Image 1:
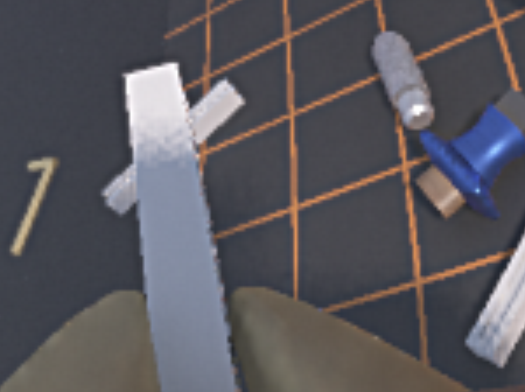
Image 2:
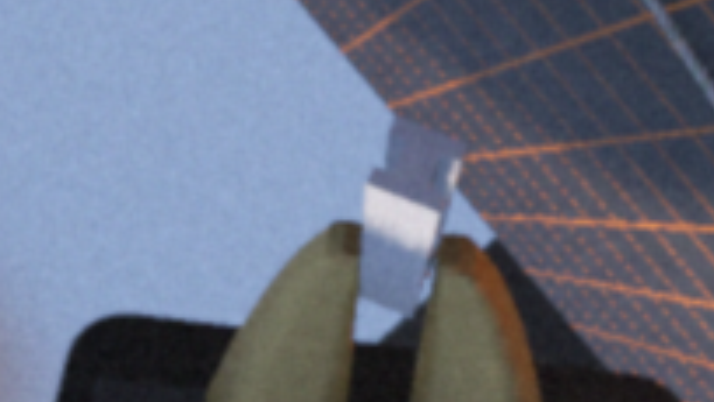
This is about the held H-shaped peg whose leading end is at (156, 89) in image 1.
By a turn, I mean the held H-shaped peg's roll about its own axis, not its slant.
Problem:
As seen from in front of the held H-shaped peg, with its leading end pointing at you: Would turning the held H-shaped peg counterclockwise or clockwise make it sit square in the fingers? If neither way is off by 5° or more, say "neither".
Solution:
Counterclockwise

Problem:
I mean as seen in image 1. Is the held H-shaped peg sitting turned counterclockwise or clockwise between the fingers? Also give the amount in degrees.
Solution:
Counterclockwise, 15.8°

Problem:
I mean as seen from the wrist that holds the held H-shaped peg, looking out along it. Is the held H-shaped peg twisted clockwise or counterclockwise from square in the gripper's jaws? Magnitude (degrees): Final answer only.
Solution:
Counterclockwise, 15.8°

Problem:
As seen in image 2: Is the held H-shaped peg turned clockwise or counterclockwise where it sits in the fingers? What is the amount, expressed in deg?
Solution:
Clockwise, 15.8°
